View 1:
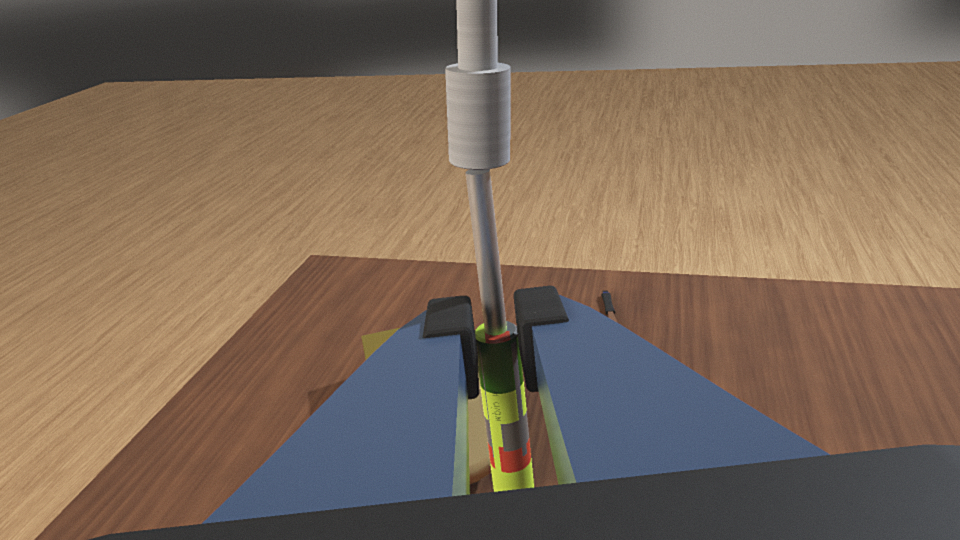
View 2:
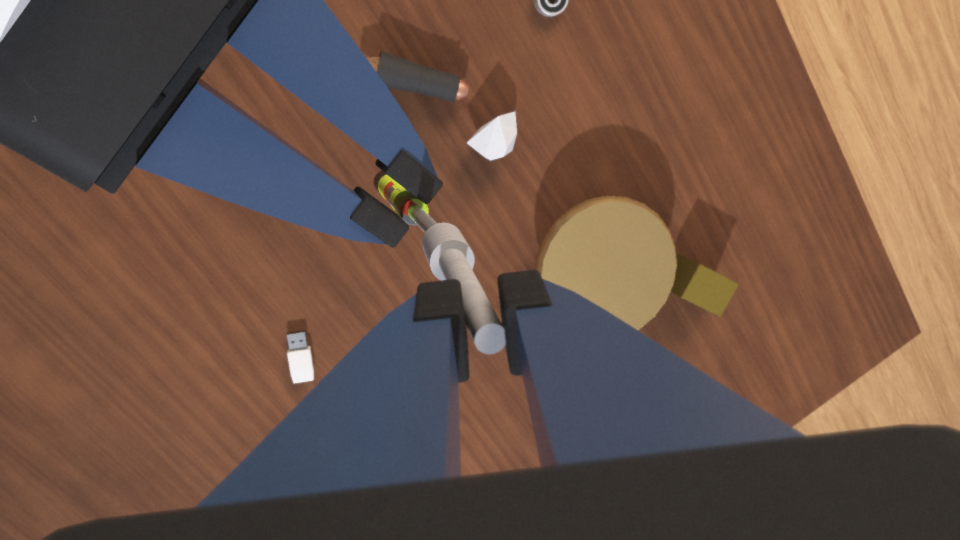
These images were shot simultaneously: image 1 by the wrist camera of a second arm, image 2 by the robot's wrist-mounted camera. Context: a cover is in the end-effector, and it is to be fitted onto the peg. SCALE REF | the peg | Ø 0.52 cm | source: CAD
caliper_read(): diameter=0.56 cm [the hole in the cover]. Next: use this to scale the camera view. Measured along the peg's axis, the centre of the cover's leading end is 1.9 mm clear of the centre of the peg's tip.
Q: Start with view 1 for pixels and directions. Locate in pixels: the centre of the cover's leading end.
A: (479, 160)
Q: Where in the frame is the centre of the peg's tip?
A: (477, 171)
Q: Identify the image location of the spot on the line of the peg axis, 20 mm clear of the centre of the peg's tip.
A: (466, 72)
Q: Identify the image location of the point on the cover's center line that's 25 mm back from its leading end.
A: (477, 34)
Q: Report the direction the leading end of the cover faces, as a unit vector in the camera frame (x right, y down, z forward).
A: [0.02, 0.89, 0.45]
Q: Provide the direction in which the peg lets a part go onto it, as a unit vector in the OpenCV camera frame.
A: [0.11, 0.91, 0.40]
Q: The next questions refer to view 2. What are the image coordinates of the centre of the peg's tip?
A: (440, 237)
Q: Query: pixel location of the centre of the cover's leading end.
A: (442, 242)
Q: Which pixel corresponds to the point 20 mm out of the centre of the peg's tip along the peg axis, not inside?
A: (457, 254)
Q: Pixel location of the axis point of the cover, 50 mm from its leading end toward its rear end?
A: (472, 302)
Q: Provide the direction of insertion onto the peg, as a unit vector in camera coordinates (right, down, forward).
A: [-0.30, -0.29, 0.91]
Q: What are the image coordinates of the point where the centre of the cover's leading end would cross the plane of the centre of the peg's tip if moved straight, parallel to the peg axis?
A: (441, 240)
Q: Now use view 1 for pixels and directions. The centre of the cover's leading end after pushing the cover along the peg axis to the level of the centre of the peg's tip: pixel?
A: (480, 169)
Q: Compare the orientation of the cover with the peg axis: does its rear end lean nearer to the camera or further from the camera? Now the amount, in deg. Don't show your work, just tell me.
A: Nearer, 3.5 degrees
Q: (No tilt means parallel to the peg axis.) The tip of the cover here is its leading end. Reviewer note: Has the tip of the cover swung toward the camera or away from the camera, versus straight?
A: The tip has swung 3.5° away from the camera.
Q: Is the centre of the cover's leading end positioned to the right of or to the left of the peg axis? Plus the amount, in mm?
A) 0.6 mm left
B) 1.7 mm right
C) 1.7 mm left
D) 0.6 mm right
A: D
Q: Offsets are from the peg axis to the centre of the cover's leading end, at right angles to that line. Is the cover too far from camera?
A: Yes
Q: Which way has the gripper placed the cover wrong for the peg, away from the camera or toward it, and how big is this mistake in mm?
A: Away from the camera, 0.9 mm.
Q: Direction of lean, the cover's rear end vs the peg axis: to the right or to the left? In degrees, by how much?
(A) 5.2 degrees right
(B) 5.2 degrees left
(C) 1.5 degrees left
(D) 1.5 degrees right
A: A
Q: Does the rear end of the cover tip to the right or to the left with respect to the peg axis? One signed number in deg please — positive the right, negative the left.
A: 5.2
